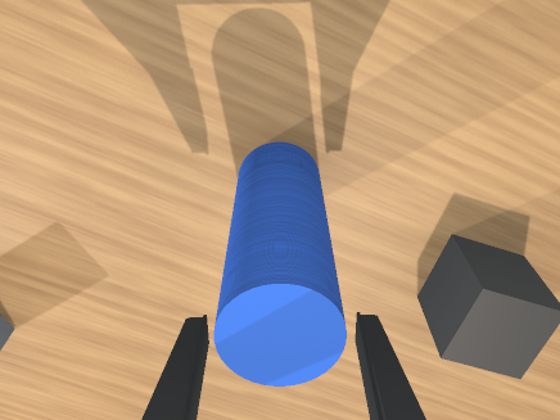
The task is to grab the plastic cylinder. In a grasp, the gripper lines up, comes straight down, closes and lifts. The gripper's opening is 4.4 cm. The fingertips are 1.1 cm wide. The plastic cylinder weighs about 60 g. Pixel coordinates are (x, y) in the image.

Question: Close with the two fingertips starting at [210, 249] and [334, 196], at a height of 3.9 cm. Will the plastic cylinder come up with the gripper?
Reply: Yes
